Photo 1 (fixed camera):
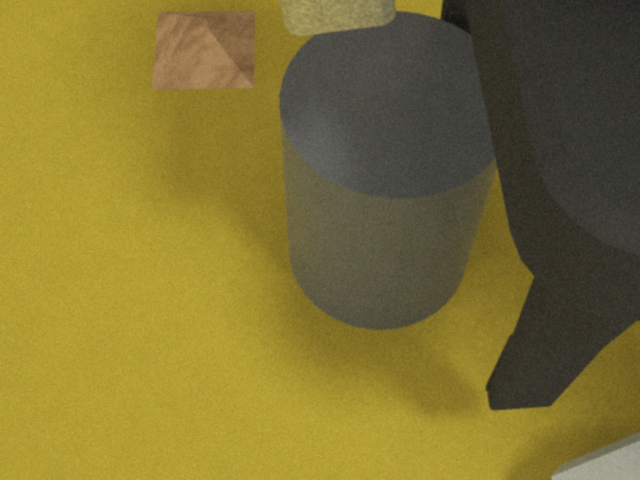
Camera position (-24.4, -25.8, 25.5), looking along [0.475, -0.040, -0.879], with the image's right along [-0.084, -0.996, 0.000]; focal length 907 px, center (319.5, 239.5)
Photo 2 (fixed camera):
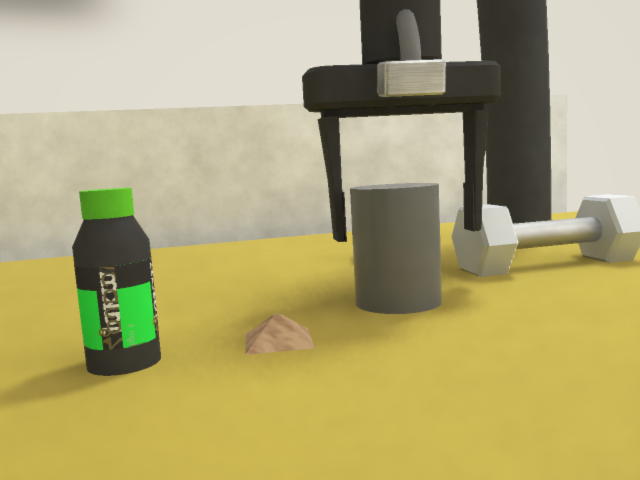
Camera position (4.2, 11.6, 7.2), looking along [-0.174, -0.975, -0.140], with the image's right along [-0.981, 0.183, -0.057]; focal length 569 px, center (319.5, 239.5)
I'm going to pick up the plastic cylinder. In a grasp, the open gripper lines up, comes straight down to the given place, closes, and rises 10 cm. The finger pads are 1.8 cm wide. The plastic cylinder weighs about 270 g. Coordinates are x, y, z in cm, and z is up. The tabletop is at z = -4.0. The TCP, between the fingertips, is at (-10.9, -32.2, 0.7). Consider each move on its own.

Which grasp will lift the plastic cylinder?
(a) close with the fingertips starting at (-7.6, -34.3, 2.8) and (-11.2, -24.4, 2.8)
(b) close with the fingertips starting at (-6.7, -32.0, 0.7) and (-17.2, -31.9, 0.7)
(a)

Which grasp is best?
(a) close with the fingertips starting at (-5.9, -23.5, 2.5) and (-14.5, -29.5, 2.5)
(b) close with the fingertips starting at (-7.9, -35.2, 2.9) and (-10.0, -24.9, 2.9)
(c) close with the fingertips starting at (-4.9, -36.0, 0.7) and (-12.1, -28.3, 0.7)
(b)

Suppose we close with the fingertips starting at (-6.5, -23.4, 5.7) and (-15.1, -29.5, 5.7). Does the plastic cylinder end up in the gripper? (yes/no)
no

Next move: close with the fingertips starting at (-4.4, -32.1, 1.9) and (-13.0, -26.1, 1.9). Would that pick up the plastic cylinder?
Yes

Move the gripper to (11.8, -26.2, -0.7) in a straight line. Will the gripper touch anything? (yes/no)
yes

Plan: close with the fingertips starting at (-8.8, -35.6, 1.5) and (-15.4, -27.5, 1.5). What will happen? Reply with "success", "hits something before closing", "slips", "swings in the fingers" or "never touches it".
slips

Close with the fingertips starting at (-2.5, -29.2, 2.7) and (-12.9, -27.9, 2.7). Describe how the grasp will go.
It's held firmly, and lifts cleanly.

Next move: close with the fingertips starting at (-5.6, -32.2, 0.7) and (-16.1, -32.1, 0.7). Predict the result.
It slips out as the fingers close.

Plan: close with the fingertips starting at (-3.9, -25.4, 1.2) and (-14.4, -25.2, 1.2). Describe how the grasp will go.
It slips out as the fingers close.

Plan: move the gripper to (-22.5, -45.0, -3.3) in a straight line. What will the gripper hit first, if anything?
The dumbbell
